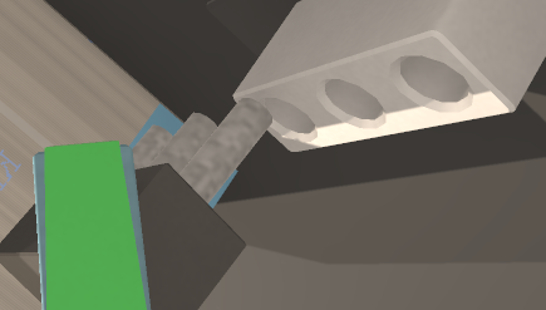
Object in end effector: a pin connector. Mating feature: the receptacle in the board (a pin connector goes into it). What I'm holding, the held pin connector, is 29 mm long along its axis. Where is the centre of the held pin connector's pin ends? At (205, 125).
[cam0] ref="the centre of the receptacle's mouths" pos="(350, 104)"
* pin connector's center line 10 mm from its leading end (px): (160, 179)
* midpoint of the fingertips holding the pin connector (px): (88, 226)
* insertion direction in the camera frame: [0.58, -0.76, 0.29]
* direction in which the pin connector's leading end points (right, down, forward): [0.63, -0.71, 0.31]
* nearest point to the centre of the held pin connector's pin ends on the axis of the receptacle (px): (340, 120)
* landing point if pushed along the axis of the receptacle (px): (214, 112)

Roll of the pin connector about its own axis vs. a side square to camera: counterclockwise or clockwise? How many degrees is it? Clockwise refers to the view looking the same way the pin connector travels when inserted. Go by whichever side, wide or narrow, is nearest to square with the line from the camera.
17° clockwise

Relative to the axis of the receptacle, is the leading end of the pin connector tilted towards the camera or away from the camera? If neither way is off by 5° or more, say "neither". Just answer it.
neither

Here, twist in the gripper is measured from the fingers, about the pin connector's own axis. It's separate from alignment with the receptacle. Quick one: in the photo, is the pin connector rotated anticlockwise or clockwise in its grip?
It's rotated clockwise in its grip.

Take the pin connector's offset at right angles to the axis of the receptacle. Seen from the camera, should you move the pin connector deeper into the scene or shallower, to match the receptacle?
Shallower

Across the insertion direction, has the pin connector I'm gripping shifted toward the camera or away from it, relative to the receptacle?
It has shifted away from the camera.

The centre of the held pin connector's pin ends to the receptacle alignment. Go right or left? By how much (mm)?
12.8 mm right

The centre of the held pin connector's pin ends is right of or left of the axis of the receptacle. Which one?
left

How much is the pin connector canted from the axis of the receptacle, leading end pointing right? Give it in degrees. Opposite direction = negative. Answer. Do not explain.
+4

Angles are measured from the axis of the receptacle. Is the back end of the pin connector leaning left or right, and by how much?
Left, 4°
